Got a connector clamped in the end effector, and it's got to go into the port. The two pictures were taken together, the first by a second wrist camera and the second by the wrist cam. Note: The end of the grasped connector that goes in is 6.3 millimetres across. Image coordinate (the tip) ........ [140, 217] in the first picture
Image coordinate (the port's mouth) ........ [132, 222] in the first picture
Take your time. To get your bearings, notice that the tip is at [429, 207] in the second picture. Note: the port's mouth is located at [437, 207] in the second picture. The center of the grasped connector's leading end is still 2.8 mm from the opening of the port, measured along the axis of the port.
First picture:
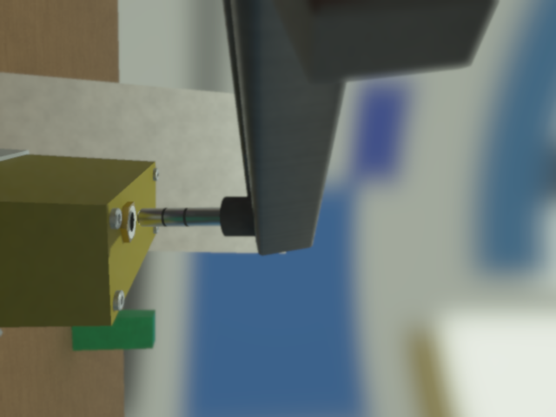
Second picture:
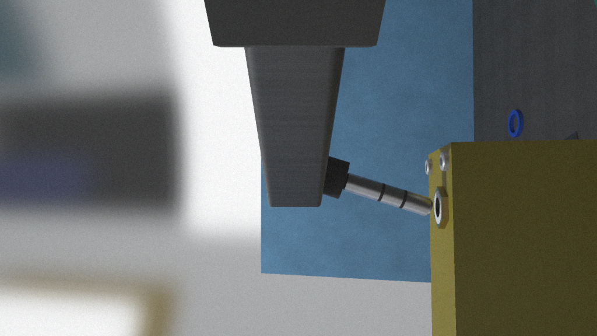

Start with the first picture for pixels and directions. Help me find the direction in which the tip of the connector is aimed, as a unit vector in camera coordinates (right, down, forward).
[-0.99, 0.01, 0.16]
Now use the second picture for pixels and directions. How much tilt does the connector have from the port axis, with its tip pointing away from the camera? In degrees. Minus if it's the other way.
9
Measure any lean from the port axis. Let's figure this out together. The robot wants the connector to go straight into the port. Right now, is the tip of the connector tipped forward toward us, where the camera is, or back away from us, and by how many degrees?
Back away from us, 9 degrees.
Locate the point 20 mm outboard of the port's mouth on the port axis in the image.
[376, 206]
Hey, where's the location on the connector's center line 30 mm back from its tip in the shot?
[343, 180]
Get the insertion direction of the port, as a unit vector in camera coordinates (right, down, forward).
[0.98, -0.01, -0.19]
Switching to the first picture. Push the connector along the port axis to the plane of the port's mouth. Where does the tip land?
[132, 217]
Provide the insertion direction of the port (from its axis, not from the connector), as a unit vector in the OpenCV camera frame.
[-0.98, -0.04, -0.17]
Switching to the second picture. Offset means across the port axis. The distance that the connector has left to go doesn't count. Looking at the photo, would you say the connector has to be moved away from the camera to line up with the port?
Yes
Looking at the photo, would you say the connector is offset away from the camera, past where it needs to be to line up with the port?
No
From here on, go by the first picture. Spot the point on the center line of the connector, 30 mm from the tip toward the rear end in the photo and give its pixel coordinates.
[225, 216]
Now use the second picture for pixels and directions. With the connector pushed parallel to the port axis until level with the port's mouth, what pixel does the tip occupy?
[438, 207]
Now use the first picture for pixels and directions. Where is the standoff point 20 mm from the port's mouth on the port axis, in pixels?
[192, 223]
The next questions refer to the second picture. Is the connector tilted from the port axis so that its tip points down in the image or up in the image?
down
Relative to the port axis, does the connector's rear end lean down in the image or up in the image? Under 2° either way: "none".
up
